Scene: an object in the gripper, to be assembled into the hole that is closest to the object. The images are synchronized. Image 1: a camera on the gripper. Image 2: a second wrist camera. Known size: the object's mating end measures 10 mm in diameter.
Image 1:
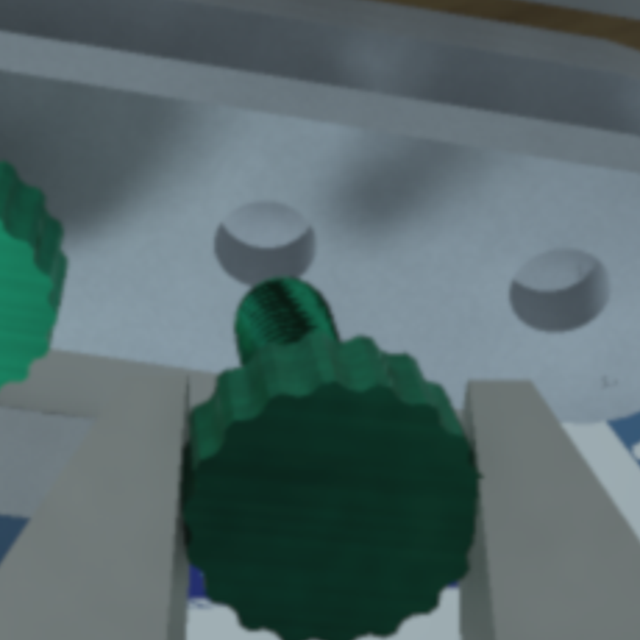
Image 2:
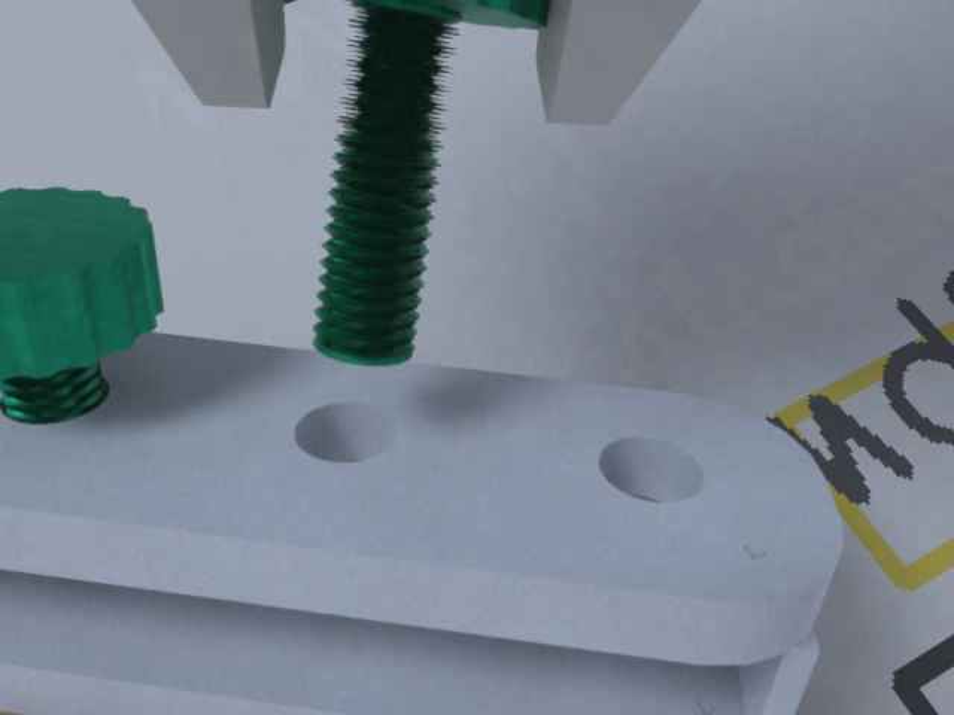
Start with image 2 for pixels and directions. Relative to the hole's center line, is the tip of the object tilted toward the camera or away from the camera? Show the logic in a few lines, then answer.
If it were straight, the object would be seen about 59° from end-on
It's seen about 72° from end-on
Its back end leans 72 - 59 = 13° away from the camera, so its tip points toward the camera
=> Toward

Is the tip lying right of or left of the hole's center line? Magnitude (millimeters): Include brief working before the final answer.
Tip at (362, 350), hole at (346, 431)
Gap along the axis ≈ 10.9 mm
Pushed straight in, it lands at (363, 441)
Its miss has a component of 16.8 px right
Scale that way ≈ 9.78 px/mm
Offset = 16.8 / 9.78 = 1.7 mm
=> 1.7 mm right

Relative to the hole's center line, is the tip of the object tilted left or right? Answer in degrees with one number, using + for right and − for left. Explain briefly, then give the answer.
Tip at (362, 350)
30 mm back along its center line: (405, 18)
If it were straight, that would be at (360, 17)
The difference has a component of 47.4 px right
At about 12.35 px/mm, that's 47.4 / 12.35 = 3.8 mm
Its back end leans asin(3.8 / 30) = 7° that way, so its tip points left
=> -7
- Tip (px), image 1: (281, 320)
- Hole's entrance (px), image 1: (265, 245)
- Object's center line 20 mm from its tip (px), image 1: (305, 407)
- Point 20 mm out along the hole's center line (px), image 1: (261, 361)
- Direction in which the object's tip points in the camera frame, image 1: [-0.08, -0.47, 0.88]
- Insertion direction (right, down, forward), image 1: [0.03, -0.65, 0.76]
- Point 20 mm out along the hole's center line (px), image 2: (343, 254)
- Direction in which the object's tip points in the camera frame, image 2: [-0.16, 0.94, 0.30]
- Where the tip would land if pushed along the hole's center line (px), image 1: (283, 260)

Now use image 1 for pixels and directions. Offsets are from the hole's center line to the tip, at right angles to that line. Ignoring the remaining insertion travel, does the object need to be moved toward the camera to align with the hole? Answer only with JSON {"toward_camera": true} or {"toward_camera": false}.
{"toward_camera": true}

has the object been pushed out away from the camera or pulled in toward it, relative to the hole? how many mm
pushed out away from the camera, 1.7 mm

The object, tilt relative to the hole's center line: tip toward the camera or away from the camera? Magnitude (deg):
13° away

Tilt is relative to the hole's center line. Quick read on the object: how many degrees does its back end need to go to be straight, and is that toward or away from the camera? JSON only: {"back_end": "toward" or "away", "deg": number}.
{"back_end": "away", "deg": 13}
